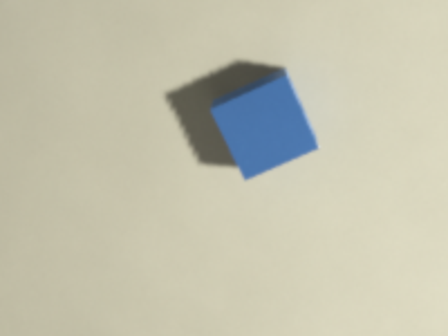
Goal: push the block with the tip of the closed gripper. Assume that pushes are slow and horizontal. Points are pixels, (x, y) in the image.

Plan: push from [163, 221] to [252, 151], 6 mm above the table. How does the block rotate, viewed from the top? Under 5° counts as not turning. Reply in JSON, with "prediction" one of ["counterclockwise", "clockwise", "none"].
{"prediction": "counterclockwise"}
